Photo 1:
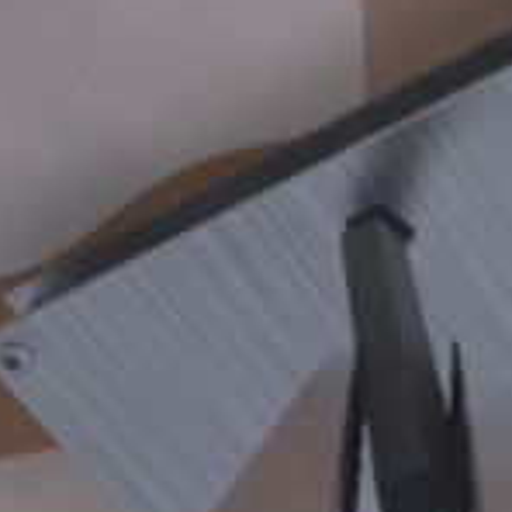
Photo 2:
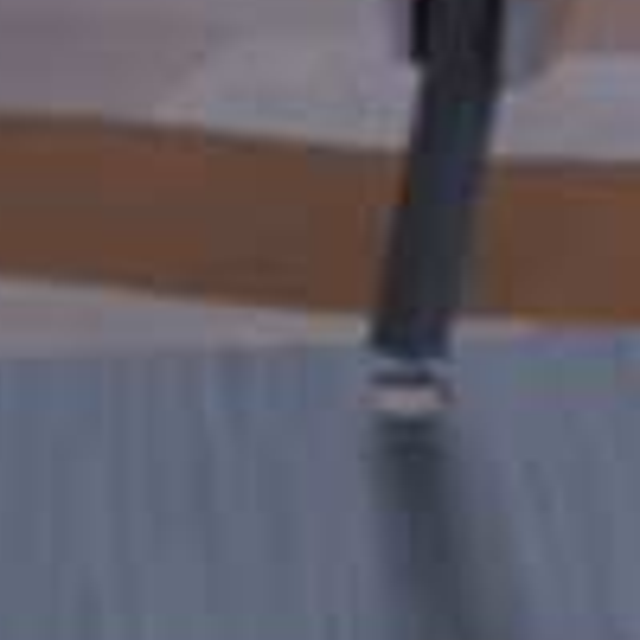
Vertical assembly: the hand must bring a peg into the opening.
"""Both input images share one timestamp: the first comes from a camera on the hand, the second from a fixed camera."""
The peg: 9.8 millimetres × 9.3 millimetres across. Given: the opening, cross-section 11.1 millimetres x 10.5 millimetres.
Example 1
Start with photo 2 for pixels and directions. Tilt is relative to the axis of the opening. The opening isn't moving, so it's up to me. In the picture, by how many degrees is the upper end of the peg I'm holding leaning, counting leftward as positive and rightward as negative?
-10°
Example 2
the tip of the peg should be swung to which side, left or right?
right
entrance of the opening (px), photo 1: (377, 237)
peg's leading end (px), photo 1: (370, 248)
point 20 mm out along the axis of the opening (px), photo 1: (367, 306)
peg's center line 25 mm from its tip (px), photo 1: (385, 328)
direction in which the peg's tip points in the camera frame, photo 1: [-0.11, -0.40, 0.91]
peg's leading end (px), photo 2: (406, 346)
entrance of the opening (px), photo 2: (407, 392)
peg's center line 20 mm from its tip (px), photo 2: (435, 201)
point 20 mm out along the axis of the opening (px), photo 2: (407, 246)
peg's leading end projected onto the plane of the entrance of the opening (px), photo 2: (406, 386)
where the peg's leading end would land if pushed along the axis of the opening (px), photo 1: (372, 230)
